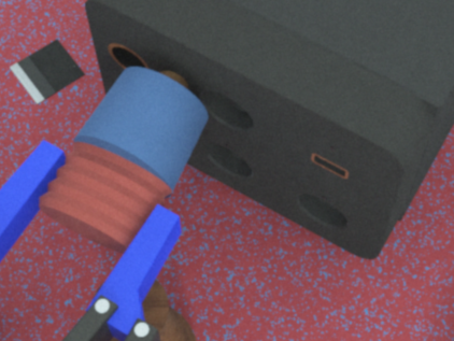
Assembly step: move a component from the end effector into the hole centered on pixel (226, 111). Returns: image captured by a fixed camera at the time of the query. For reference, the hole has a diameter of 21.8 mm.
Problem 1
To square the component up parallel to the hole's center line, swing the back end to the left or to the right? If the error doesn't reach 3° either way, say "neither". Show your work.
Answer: Tip at (175, 79)
50 mm back along its center line: (107, 192)
If it were straight, that would be at (98, 186)
The difference has a component of 11.1 px to the right
At about 2.87 px/mm, that's 11.1 / 2.87 = 3.9 mm
Its back end leans asin(3.9 / 50) = 4° that way, so its tip points to the left
Final answer: left
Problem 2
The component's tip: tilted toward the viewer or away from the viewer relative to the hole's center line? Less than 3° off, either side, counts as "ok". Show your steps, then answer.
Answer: If it were straight, the component would be seen about 67° from end-on
It's seen about 68° from end-on
Its back end leans 68 - 67 = 1° away from the viewer, so its tip points toward the viewer
Final answer: ok
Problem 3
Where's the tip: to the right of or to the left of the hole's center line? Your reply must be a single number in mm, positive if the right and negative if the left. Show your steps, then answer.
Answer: Tip at (175, 79), hole at (226, 111)
Gap along the axis ≈ 0.5 mm
Pushed straight in, it lands at (176, 77)
Its miss has a component of 60.5 px to the left
Scale that way ≈ 2.71 px/mm
Offset = 60.5 / 2.71 = 22.3 mm
Final answer: -22.3
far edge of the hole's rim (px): (219, 120)
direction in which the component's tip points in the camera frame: [0.44, -0.79, 0.42]
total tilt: 5°
